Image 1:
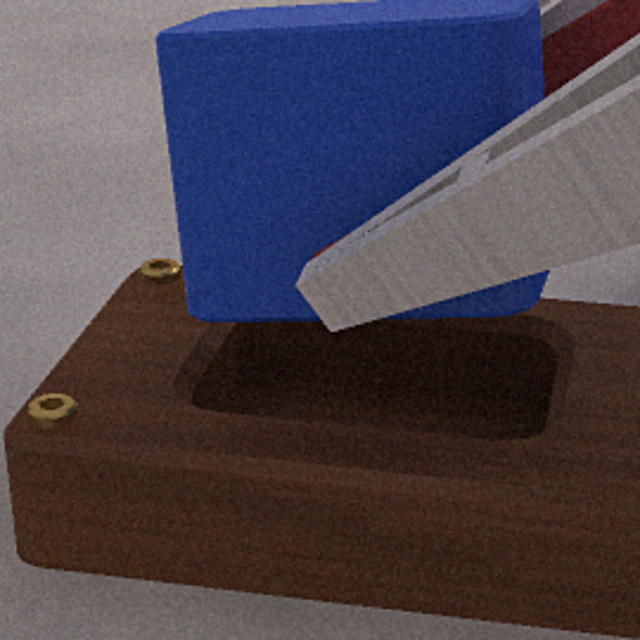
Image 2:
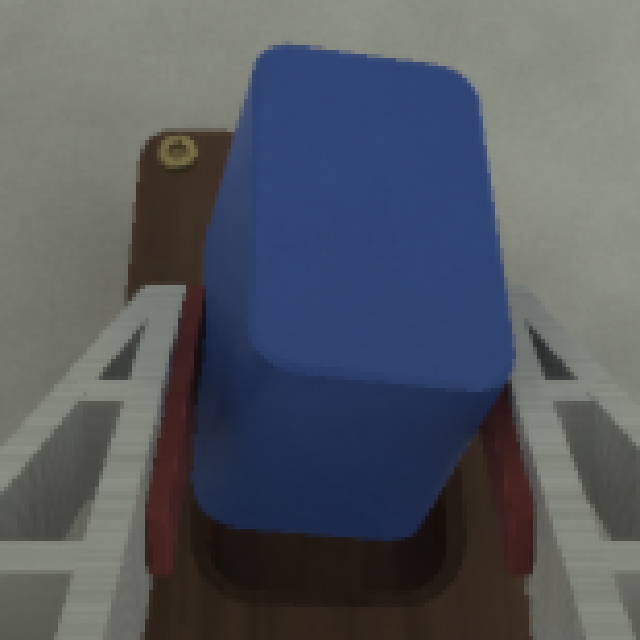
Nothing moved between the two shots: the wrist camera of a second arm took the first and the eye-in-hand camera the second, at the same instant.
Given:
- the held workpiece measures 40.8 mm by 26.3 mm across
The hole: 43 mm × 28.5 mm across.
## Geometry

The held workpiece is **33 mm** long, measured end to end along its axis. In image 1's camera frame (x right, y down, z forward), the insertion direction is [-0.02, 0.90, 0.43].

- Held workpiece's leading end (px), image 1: x=376, y=288
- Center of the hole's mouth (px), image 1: x=380, y=360
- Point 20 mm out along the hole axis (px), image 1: x=381, y=211
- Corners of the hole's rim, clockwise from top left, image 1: x=243, y=295, x=563, y=324, x=541, y=436, x=177, y=399
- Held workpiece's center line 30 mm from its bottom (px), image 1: x=354, y=36
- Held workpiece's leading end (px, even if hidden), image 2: x=308, y=362
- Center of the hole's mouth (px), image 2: x=327, y=400
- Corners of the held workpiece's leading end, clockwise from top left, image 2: x=211, y=211, x=399, y=234, x=422, y=540, x=195, y=521
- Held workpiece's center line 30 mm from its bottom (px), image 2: x=370, y=212
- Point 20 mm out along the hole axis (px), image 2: x=339, y=330
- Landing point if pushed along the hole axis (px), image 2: x=303, y=400
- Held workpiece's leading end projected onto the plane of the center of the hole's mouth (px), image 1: x=375, y=371
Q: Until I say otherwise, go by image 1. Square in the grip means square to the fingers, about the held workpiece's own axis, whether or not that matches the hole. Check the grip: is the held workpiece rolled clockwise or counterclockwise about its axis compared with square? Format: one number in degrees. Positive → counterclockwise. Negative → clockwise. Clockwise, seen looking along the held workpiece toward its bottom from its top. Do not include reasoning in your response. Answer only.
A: +1
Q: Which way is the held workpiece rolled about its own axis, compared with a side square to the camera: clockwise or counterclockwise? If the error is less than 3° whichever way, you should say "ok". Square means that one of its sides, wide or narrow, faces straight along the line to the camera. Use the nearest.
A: Clockwise
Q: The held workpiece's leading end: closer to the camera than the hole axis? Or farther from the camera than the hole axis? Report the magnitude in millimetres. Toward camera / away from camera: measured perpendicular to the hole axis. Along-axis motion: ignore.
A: Closer, 3.0 mm
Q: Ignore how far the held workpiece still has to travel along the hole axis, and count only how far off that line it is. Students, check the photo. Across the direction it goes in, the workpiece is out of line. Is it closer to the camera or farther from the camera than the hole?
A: Closer
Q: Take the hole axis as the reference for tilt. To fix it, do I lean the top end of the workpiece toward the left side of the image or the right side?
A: Right side
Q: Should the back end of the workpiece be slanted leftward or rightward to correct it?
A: It should be slanted rightward.
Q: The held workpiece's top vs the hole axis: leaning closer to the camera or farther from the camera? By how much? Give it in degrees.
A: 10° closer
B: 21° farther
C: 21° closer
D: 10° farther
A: D
